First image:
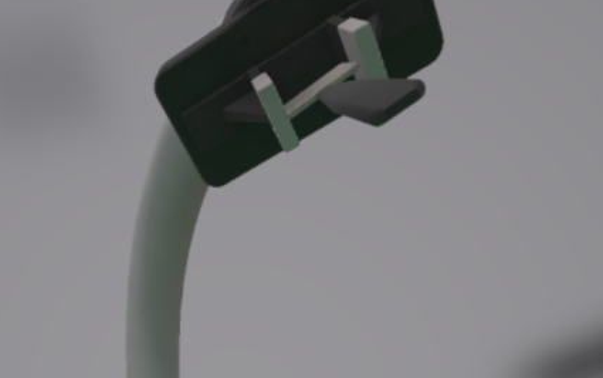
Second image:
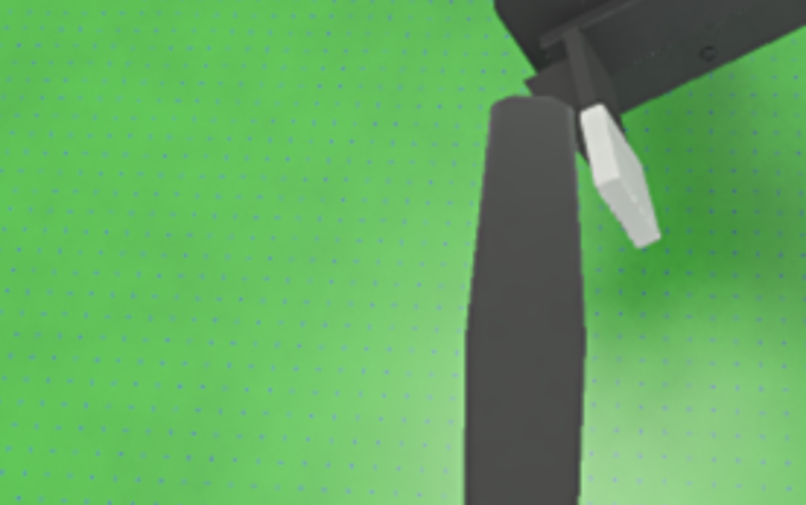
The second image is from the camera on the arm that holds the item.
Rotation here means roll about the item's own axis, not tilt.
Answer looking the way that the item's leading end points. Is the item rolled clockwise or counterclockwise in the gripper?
Clockwise
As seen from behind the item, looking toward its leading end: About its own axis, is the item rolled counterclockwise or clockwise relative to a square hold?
Clockwise
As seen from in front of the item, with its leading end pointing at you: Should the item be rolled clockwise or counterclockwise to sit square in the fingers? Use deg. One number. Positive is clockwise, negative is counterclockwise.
5
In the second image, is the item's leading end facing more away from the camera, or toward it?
Away
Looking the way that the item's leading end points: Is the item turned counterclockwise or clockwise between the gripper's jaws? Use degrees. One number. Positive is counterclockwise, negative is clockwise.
-5
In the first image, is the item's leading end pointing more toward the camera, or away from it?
Toward
